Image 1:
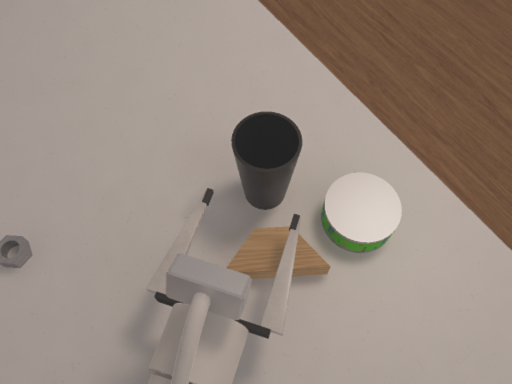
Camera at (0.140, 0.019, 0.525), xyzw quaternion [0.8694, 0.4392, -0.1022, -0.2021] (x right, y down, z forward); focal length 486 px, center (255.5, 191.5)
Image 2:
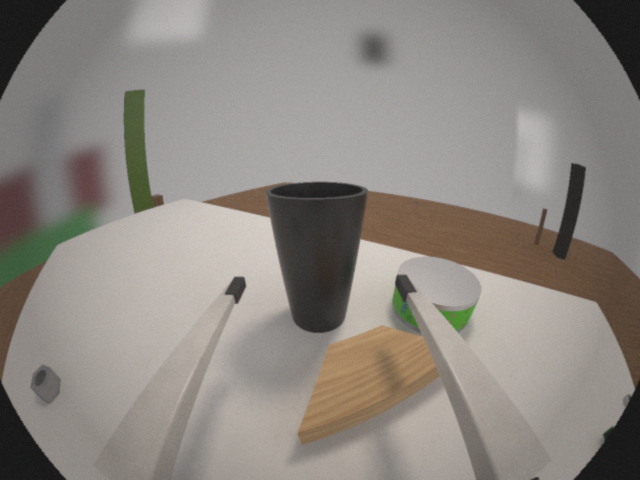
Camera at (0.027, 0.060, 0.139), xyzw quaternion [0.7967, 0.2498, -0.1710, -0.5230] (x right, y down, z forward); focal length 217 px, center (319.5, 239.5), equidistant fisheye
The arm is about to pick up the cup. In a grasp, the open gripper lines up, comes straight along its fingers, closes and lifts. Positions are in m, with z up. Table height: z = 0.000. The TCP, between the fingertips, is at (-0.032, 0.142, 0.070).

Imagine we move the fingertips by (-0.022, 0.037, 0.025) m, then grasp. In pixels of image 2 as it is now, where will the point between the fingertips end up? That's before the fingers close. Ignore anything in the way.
(325, 216)

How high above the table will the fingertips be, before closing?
0.095 m

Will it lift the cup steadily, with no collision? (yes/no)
yes

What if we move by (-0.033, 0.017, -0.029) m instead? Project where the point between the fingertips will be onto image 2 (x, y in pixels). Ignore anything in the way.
(298, 288)

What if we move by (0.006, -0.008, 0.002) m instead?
(321, 289)
